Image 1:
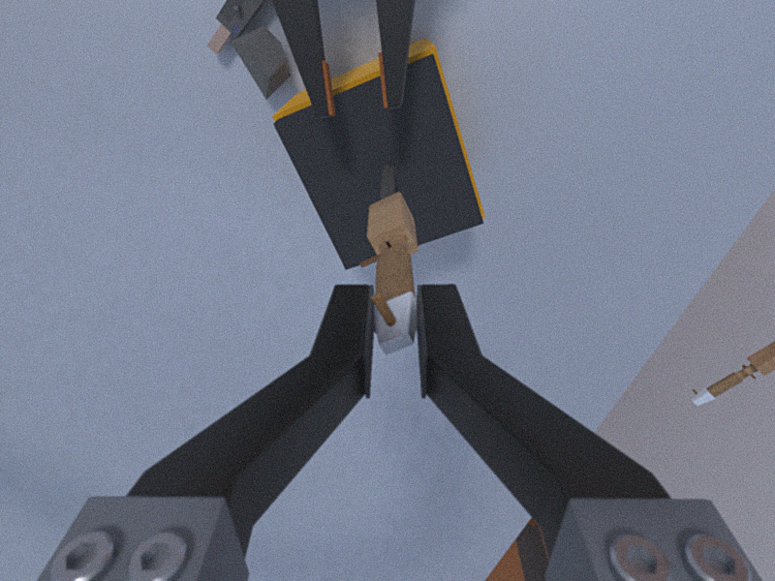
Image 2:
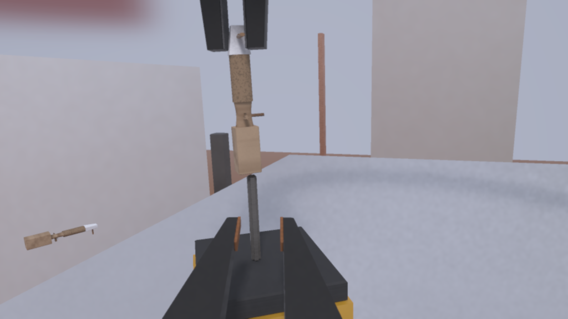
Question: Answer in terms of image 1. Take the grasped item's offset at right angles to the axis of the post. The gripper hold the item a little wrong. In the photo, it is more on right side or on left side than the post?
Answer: Right side

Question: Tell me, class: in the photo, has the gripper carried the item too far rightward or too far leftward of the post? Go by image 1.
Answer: It has carried it too far rightward.

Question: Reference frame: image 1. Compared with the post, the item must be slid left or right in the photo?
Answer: Left

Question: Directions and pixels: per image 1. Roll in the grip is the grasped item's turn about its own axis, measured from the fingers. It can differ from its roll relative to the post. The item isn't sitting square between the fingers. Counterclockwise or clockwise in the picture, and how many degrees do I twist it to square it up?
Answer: Clockwise, 25°

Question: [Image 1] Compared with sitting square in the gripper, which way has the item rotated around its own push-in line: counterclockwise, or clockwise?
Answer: It has rotated counterclockwise, by 25 degrees.

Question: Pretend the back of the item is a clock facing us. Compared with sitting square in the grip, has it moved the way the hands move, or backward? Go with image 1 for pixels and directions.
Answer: It has moved backward, 25°.

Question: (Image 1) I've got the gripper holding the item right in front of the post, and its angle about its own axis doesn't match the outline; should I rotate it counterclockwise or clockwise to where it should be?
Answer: Rotate it 5° clockwise.
